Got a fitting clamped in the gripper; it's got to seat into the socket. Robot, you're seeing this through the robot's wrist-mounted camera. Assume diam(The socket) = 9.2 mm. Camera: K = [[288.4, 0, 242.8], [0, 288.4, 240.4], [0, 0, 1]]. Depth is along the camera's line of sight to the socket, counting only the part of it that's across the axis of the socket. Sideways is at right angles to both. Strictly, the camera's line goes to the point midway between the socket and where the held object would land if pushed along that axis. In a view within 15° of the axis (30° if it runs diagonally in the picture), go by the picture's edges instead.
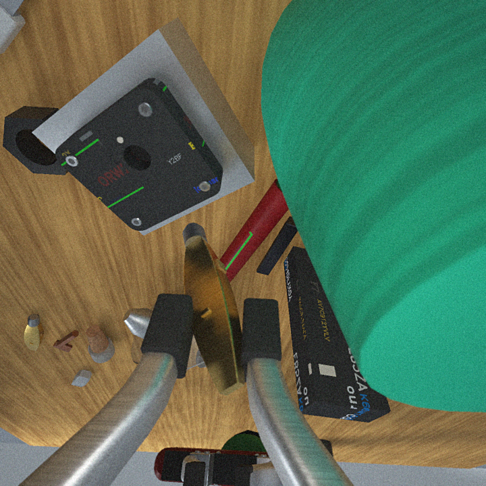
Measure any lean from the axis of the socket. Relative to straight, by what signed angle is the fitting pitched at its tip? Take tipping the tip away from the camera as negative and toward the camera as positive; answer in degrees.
-10°
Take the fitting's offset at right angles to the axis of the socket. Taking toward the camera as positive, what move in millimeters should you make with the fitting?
18 mm
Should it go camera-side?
Yes.
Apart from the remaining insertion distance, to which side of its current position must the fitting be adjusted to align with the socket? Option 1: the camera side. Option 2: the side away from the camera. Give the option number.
1
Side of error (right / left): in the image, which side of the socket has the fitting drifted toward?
Right
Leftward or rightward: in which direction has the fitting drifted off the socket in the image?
Rightward
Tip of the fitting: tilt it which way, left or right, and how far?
15° to the right
